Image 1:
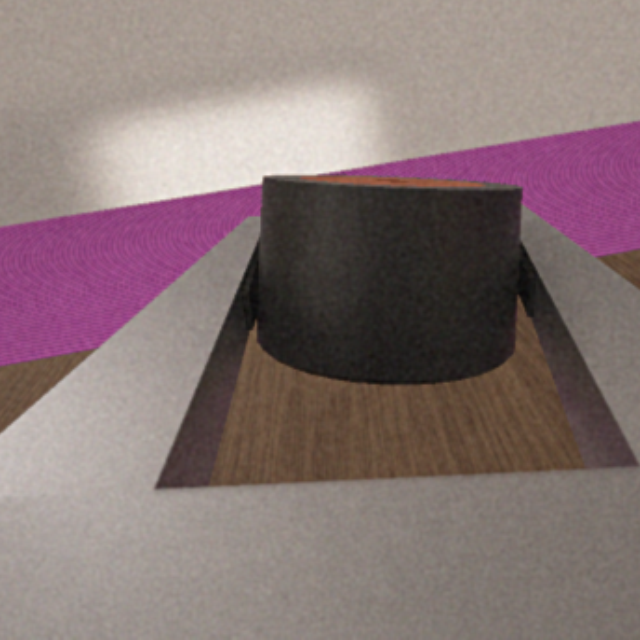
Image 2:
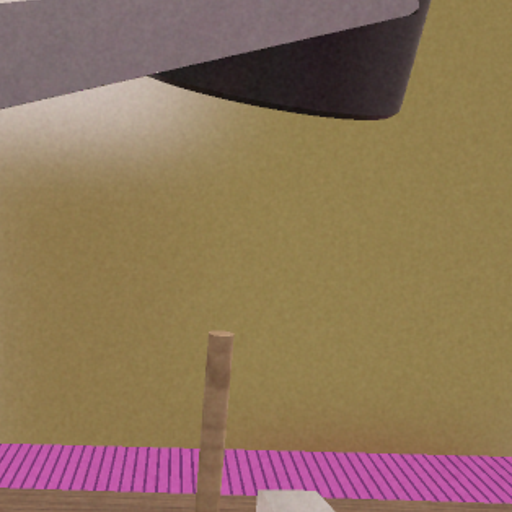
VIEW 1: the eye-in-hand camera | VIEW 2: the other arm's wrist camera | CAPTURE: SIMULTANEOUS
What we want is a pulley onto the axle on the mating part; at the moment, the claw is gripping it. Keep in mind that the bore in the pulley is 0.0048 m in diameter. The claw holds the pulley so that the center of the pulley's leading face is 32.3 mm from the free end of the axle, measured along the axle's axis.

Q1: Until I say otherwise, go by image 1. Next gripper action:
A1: Swing the pulley's back end 5° to the left and 9° toward the viewer, pivoting on its leading end. Move the pulley 2 mm toward the viewer. Then guide it straight on.
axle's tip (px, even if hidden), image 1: (395, 559)
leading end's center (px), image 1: (385, 340)
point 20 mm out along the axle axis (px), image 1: (390, 432)
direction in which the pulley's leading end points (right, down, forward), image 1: [-0.04, 1.00, 0.02]
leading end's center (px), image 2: (260, 87)
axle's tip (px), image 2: (221, 333)
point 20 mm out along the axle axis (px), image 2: (233, 184)
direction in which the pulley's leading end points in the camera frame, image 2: [-0.16, 0.90, 0.40]
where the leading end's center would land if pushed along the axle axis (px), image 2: (239, 334)
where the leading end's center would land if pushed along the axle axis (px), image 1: (395, 546)
